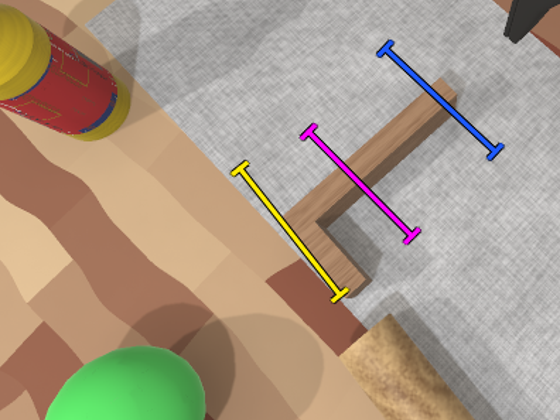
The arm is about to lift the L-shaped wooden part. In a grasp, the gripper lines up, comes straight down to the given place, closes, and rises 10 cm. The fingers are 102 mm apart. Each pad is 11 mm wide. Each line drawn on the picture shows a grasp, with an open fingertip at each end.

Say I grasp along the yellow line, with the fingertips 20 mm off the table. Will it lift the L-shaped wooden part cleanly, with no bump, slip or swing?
No
